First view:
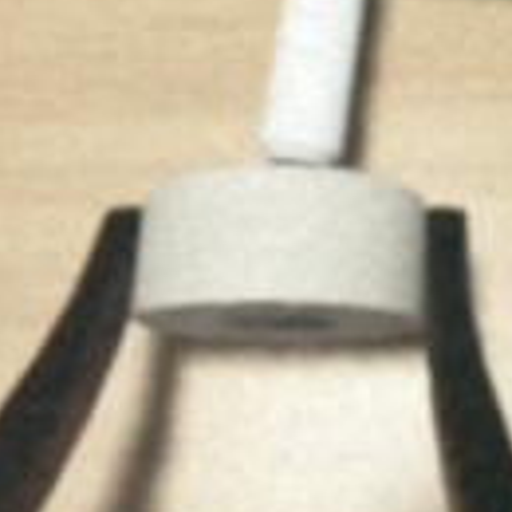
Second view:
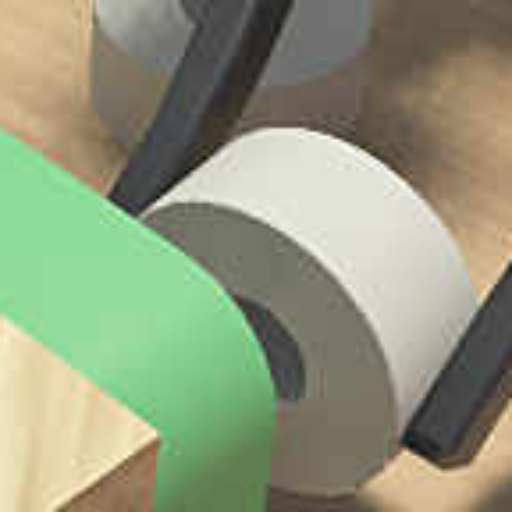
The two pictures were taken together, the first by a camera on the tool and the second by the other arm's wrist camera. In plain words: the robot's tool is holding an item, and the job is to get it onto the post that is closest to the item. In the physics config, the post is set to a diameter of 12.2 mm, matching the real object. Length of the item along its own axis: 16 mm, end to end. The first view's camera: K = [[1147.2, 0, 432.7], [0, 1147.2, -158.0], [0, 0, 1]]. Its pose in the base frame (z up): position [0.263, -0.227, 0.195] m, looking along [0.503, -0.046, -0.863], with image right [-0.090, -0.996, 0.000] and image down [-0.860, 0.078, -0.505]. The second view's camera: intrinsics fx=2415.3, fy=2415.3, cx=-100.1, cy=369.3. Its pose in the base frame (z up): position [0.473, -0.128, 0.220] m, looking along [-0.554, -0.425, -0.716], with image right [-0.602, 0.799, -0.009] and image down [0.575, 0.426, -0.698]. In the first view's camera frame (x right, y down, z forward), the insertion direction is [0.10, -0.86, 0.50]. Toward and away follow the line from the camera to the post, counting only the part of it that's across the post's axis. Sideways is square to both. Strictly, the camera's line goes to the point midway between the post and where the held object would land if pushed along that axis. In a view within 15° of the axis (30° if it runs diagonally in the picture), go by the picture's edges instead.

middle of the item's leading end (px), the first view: (287, 200)
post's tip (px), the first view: (297, 165)
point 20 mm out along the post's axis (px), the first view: (273, 312)
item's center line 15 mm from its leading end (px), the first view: (280, 316)
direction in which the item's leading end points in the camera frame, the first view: [0.00, -0.86, 0.50]
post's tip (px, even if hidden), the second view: (209, 407)
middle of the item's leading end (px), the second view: (250, 351)
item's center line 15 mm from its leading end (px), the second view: (329, 280)
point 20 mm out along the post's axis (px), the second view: (330, 320)
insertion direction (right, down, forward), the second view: [-0.74, 0.48, -0.46]
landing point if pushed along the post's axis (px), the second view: (212, 378)
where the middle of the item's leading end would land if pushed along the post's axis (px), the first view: (294, 157)
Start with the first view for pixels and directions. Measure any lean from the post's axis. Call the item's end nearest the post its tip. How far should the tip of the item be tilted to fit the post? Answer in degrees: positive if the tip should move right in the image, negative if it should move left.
+6°
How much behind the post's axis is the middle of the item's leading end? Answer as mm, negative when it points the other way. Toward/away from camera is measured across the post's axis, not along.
-4.5
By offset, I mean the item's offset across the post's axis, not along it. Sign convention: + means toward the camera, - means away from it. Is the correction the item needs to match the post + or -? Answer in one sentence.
The correction is -.
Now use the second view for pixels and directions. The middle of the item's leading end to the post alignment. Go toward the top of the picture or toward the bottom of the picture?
down
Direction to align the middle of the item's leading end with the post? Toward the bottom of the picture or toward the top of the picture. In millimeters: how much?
down, 2.3 mm
